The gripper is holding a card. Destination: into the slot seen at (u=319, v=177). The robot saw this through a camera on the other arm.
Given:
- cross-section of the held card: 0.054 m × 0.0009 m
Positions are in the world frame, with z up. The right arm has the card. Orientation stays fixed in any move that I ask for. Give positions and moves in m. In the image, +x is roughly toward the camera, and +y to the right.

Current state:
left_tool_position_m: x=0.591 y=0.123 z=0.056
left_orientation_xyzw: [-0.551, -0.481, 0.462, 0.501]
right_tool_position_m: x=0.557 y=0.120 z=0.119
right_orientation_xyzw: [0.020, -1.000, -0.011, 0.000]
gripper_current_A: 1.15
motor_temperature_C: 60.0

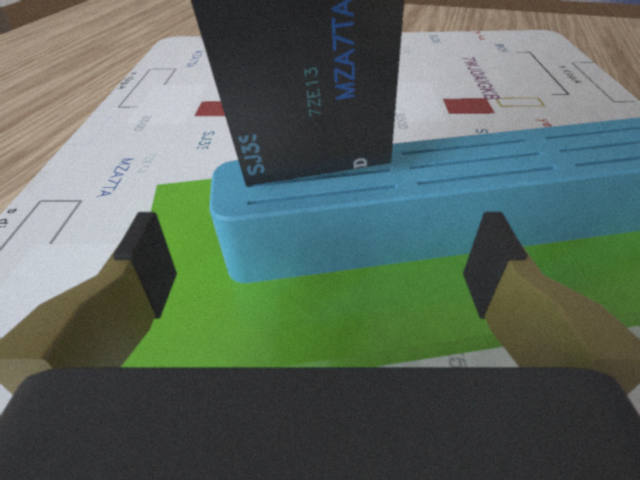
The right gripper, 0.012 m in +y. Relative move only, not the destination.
x=0.000 y=0.012 z=0.000
